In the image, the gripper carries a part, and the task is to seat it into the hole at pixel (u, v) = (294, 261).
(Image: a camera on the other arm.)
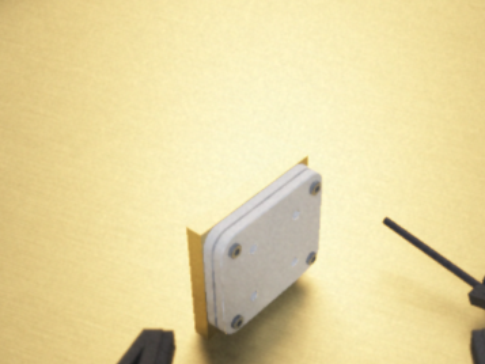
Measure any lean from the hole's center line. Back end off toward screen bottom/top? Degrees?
Toward screen bottom, 7.2°

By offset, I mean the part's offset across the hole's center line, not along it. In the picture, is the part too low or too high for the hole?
It's too high in the picture.

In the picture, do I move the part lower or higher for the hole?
Move it lower in the picture.

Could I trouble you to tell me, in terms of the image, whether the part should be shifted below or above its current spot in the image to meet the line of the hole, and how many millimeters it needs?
Below, 28 mm

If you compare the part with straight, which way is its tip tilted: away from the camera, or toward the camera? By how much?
Toward the camera, 5.5 degrees

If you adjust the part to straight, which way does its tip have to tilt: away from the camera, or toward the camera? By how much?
Away from the camera, 5.5 degrees

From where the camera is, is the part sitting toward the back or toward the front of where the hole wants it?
back

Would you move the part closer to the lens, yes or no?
Yes
